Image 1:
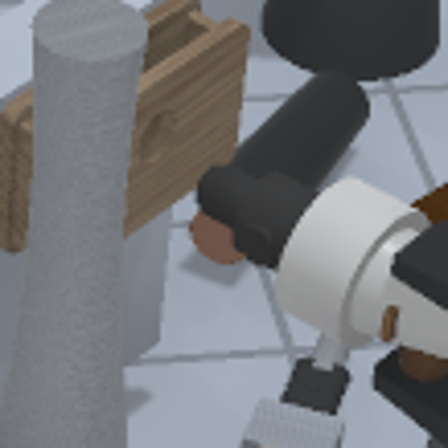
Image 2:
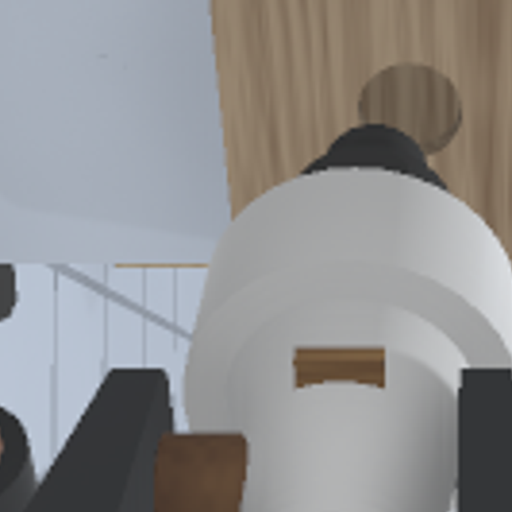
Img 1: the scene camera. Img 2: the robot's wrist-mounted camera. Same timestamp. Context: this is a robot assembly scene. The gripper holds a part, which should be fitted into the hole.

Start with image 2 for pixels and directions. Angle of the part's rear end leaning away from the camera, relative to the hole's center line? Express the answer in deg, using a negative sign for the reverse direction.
0

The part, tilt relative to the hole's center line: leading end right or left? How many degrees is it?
0 degrees

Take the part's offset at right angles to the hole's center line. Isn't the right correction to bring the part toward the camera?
No
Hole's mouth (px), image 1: [157, 136]
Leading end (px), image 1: [208, 184]
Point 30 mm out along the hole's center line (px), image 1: [274, 200]
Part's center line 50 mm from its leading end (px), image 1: [410, 294]
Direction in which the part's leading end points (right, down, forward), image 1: [-0.75, -0.47, 0.46]
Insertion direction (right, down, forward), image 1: [-0.75, -0.47, 0.46]
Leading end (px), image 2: [376, 161]
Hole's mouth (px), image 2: [410, 111]
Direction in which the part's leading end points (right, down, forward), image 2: [0.02, -0.62, 0.79]
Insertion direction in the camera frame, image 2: [0.02, -0.62, 0.79]
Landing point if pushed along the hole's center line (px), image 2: [382, 97]
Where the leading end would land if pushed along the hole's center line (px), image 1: [150, 152]
